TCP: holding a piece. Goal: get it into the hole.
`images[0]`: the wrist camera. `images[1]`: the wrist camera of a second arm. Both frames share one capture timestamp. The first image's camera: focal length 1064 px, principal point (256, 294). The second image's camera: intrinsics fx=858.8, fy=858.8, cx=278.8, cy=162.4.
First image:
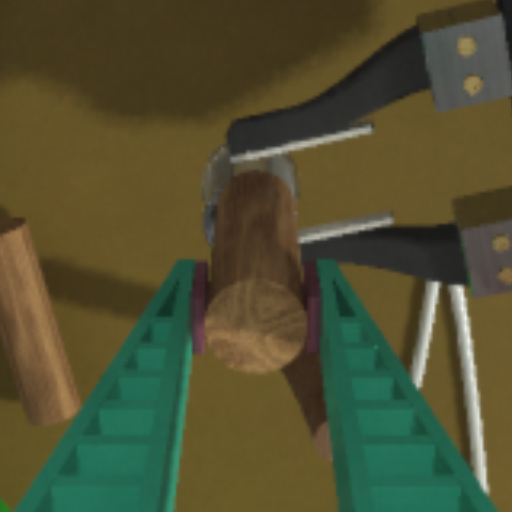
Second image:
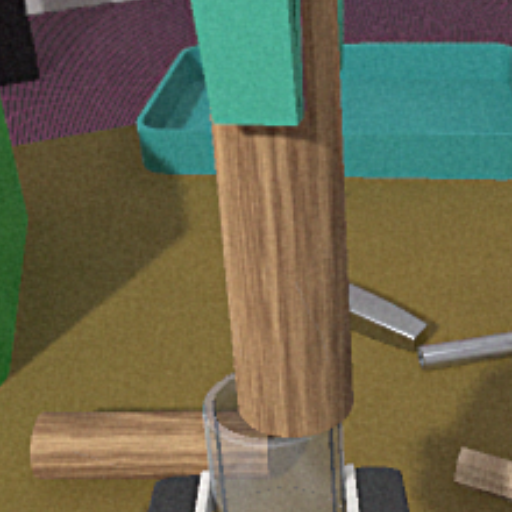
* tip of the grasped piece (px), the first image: (256, 207)
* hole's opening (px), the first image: (250, 223)
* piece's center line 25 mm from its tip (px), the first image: (256, 249)
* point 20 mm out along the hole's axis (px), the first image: (249, 257)
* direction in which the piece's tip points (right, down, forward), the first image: [0.00, -0.40, 0.92]
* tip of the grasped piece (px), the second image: (295, 400)
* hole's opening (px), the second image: (271, 400)
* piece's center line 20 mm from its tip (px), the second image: (287, 277)
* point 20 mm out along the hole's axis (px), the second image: (262, 280)
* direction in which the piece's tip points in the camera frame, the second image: [0.06, 0.94, 0.33]
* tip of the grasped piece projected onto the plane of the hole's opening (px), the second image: (296, 408)
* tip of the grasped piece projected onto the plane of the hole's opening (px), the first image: (256, 205)
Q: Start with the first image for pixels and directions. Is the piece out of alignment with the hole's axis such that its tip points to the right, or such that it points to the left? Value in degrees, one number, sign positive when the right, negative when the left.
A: 0
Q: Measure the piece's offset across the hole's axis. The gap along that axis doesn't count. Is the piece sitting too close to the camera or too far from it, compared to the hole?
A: Too close
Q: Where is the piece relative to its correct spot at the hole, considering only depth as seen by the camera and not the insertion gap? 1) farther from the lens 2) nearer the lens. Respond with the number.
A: 2
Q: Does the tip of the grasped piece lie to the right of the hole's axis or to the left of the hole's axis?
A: right
